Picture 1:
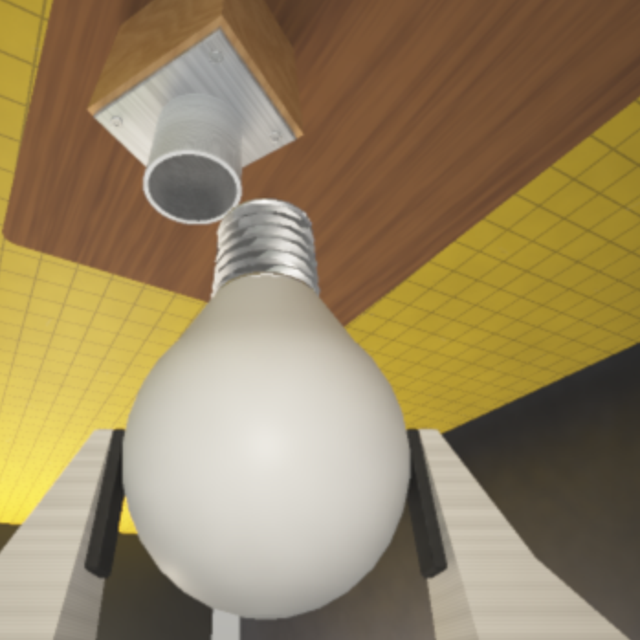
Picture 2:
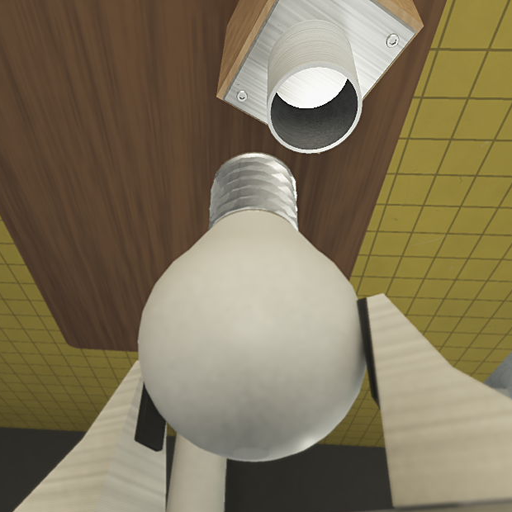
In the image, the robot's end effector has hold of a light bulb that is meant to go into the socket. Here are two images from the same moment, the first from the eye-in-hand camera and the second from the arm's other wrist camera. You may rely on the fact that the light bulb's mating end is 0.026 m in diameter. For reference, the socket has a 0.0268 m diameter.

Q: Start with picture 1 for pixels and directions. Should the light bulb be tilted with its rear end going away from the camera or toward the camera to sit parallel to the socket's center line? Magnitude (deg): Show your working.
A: If it were straight, the light bulb would be seen about 46° from end-on
It's seen about 45° from end-on
Its rear end leans 46 - 45 = 1° toward the camera, so its leading end points away from the camera
So: 1° away

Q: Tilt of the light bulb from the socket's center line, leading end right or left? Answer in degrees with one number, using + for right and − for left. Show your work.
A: Leading end at [265, 231]
50 mm back along its center line: [265, 408]
If it were straight, that would be at [270, 410]
The difference has a component of 4.7 px left
At about 4.94 px/mm, that's 4.7 / 4.94 = 1.0 mm
Its rear end leans asin(1.0 / 50) = 1° that way, so its leading end points right
So: 1

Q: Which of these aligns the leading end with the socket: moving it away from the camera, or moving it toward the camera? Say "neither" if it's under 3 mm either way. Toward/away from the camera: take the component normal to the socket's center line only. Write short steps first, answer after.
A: Picture 1: leading end at [265, 231], socket at [192, 190]
Picture 2: leading end at [253, 186], socket at [313, 111]
Let g be the gap along the axis, d the offset away from picture 1's camera, and s the offset to the right in picture 1
s ≈ 21.3 mm
In picture 1 it looks 8.2 mm out along the axis: 0.67 g + 0.74 d - 0.08 s = 8.2
In picture 2 it looks 17.8 mm out along the axis: 0.5 g - 0.85 d + 0.16 s = 17.8
Solving: g = 20.3 mm, d = -5.0 mm
So: Away

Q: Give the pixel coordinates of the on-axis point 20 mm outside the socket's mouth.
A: [186, 238]

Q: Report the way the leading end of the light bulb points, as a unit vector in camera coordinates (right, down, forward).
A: [0.00, -0.75, 0.66]

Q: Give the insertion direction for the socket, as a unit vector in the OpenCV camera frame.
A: [-0.02, -0.76, 0.64]

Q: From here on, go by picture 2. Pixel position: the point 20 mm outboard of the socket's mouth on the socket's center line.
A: [316, 149]

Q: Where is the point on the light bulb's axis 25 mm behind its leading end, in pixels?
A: [252, 244]

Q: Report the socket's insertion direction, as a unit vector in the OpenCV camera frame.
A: [0.06, -0.81, 0.59]

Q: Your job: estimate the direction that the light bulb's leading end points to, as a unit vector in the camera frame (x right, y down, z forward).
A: [0.04, -0.81, 0.58]

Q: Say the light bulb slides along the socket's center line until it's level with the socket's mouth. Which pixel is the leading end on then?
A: [255, 147]

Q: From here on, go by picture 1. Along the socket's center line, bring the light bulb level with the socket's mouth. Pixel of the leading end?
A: [264, 181]
